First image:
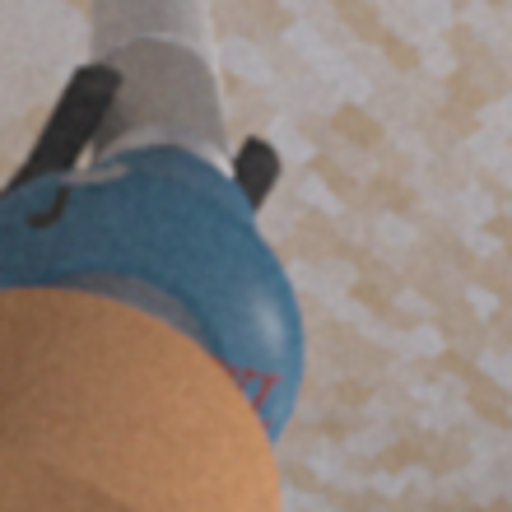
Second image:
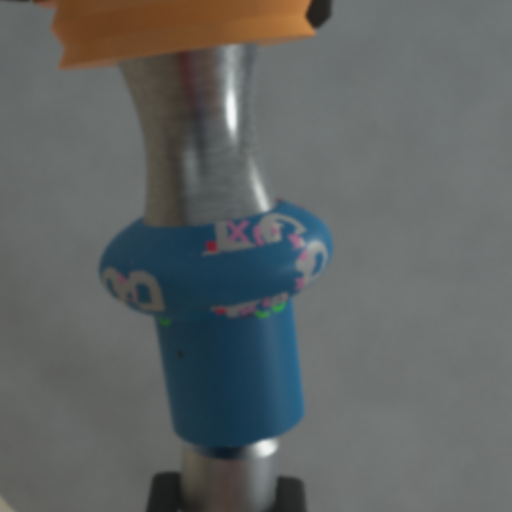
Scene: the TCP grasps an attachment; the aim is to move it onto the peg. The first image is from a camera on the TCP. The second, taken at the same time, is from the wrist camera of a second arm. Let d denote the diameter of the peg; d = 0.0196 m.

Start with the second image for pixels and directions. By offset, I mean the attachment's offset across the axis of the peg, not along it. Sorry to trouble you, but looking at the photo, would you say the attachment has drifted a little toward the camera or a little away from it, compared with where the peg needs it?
toward

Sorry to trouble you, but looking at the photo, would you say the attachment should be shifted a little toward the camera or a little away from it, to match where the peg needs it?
away

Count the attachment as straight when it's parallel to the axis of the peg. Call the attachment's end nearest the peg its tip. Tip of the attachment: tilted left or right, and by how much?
Right by 10°

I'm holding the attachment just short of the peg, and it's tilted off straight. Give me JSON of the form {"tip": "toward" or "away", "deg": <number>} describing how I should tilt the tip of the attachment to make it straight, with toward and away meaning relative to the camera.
{"tip": "toward", "deg": 3}

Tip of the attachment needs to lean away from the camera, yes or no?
No
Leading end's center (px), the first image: (160, 238)
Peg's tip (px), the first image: (162, 198)
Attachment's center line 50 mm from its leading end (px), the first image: (90, 412)
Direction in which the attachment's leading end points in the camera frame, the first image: [0.18, -0.34, 0.92]
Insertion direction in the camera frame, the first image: [0.01, -0.38, 0.93]
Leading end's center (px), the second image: (238, 417)
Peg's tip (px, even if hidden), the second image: (230, 430)
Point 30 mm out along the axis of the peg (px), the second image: (236, 284)
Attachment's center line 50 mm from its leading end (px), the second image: (202, 158)
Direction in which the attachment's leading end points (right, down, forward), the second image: [0.13, 0.94, 0.31]
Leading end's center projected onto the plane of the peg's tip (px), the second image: (237, 438)
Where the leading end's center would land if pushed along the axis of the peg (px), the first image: (159, 225)
